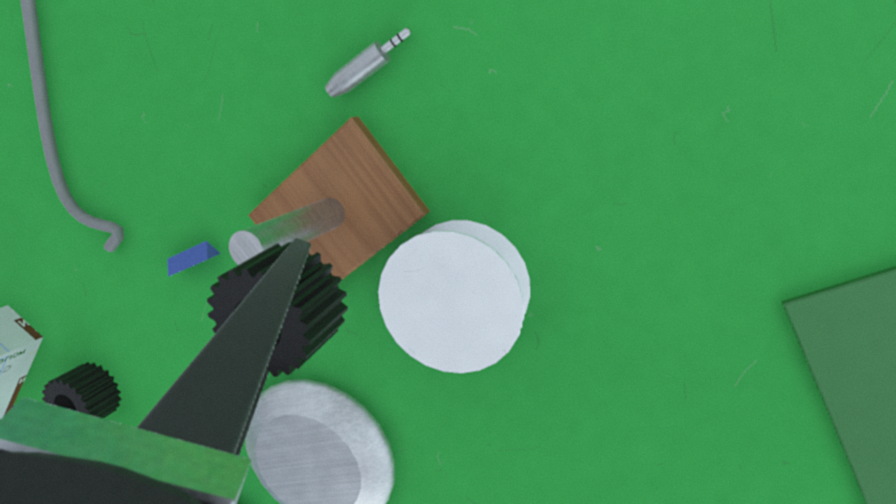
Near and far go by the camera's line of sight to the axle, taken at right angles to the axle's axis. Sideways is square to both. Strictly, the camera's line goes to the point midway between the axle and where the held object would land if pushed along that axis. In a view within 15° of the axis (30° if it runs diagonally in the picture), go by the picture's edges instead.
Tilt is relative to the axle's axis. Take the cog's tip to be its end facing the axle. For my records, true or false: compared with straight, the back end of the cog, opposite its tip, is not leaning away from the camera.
False

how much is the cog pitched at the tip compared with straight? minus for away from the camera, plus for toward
+5°

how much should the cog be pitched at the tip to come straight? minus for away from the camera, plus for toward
-5°

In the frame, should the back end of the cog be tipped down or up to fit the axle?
up

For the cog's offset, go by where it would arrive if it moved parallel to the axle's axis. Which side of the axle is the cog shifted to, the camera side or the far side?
The camera side, 17.0 mm.

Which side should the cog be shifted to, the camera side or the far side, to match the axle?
The far side, 17.0 mm.

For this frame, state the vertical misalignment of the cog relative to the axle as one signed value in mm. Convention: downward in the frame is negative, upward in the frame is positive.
-20.5 mm

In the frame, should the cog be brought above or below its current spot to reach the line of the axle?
Above

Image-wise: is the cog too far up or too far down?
Too far down
